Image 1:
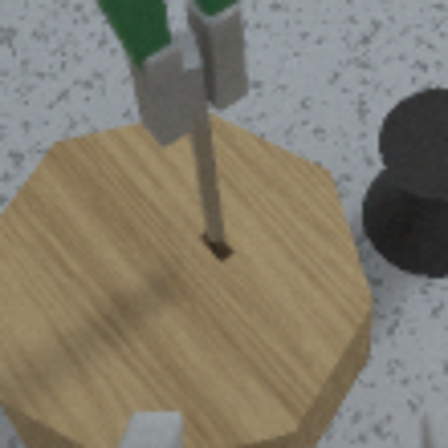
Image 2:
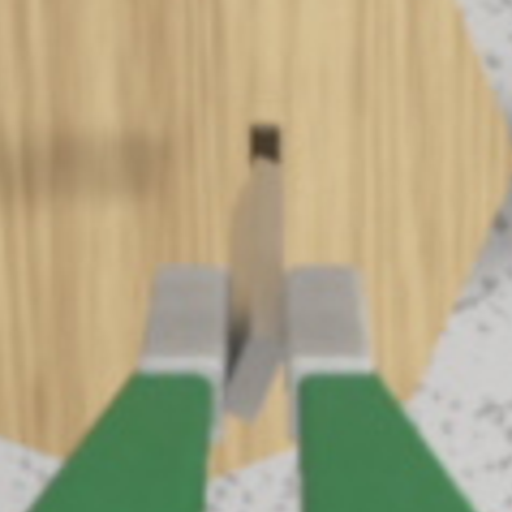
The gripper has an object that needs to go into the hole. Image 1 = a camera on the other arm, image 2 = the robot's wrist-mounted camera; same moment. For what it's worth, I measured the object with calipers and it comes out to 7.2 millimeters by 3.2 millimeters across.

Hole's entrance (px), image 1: (216, 244)
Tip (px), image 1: (213, 225)
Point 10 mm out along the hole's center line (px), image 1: (213, 221)
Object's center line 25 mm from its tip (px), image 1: (204, 160)
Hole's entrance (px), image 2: (264, 155)
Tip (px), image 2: (257, 190)
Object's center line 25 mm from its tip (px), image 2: (255, 256)
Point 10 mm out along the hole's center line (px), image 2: (264, 177)
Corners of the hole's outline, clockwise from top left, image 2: (248, 123), (280, 123), (280, 187), (248, 187)
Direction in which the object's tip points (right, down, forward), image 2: [0.00, -0.25, 0.97]
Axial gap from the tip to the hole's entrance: 11.1 mm
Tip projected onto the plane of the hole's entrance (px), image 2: (258, 165)
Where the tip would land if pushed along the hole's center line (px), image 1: (217, 250)
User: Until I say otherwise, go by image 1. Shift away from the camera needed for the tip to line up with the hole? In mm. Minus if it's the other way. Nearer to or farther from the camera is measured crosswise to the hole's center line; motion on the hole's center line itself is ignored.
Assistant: 1.4
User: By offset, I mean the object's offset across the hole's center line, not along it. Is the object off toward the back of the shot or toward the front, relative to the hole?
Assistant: Toward the front
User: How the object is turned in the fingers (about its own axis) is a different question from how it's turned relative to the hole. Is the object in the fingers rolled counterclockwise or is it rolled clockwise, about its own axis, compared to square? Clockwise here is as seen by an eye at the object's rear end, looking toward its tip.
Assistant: Clockwise
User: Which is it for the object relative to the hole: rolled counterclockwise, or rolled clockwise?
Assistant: Clockwise
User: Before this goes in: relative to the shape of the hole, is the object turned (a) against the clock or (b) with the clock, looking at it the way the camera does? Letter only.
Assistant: b
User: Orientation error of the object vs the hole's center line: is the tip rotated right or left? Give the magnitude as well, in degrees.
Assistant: 0.0°
